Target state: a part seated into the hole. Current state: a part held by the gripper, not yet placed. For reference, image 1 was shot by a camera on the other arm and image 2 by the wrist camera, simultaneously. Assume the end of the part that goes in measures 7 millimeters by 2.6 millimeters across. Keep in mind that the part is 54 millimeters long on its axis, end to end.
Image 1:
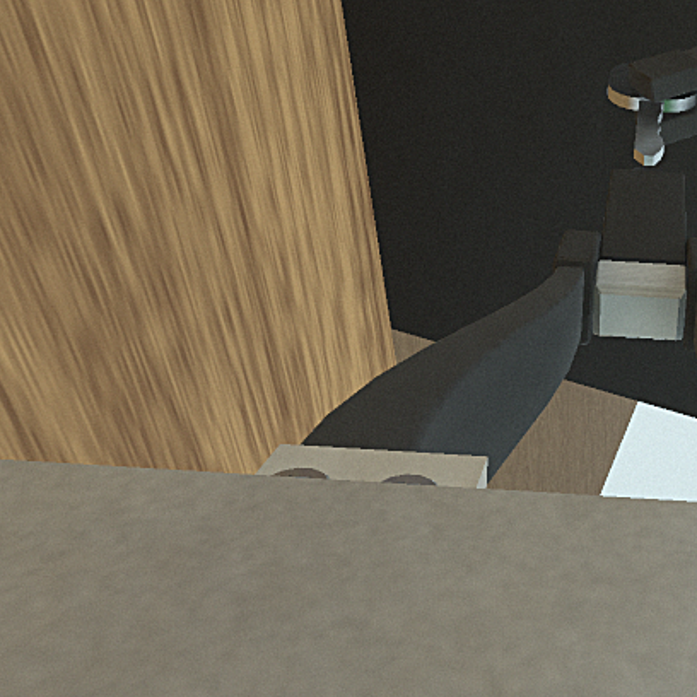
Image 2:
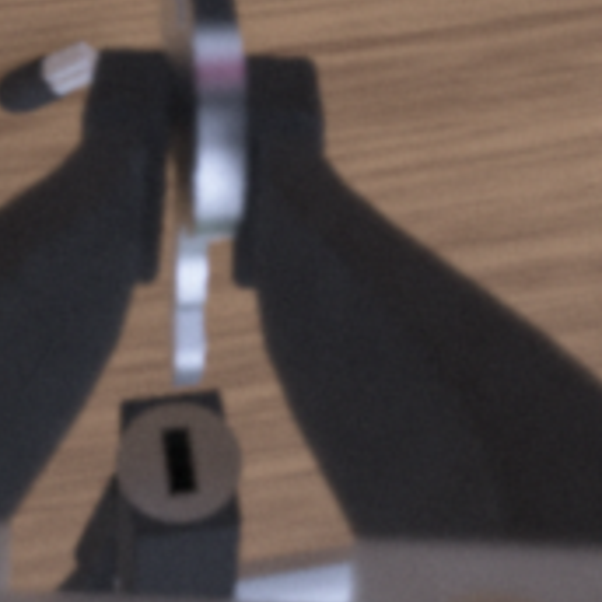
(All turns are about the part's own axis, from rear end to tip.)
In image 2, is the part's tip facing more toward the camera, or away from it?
Away
